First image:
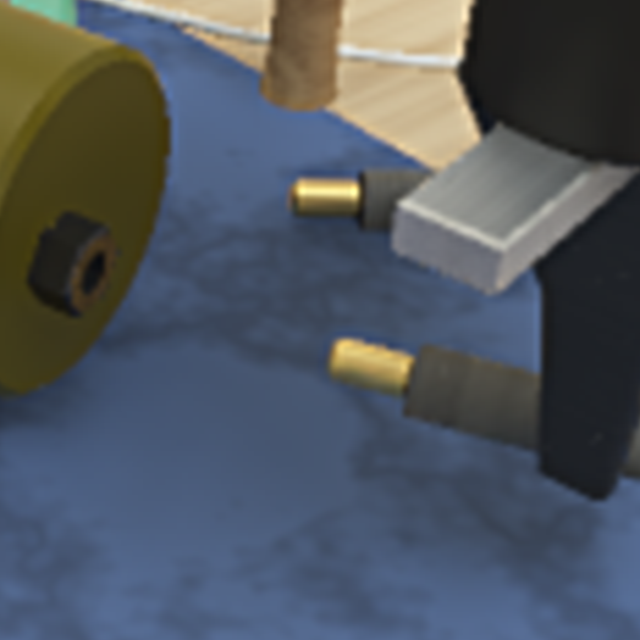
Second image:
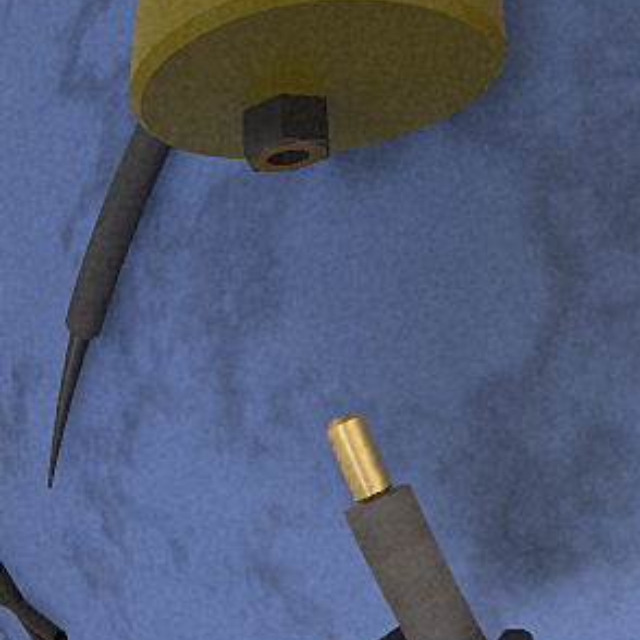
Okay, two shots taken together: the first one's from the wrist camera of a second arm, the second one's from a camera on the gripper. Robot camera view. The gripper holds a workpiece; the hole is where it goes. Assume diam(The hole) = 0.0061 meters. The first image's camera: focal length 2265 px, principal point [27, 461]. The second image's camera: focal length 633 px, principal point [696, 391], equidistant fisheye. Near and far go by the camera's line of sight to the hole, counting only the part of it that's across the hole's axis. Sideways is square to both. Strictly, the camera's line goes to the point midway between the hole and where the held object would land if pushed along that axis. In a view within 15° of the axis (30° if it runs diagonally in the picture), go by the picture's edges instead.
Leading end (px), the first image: [331, 357]
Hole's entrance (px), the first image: [93, 273]
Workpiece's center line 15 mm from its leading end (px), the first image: [445, 388]
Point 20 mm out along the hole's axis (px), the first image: [222, 326]
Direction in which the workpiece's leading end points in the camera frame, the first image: [-0.92, -0.27, 0.28]
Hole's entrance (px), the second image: [288, 157]
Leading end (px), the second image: [342, 417]
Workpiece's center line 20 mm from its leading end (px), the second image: [406, 561]
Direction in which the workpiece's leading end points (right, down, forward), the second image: [-0.36, -0.93, -0.13]
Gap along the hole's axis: 34.5 mm
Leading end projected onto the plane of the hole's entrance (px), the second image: [305, 151]
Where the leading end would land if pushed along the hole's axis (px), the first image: [105, 263]

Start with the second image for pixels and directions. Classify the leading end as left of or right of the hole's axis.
Right

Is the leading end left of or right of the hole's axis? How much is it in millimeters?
2.4 mm right

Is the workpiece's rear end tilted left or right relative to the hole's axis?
Right

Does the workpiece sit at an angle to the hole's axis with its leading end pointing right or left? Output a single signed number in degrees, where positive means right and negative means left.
-10
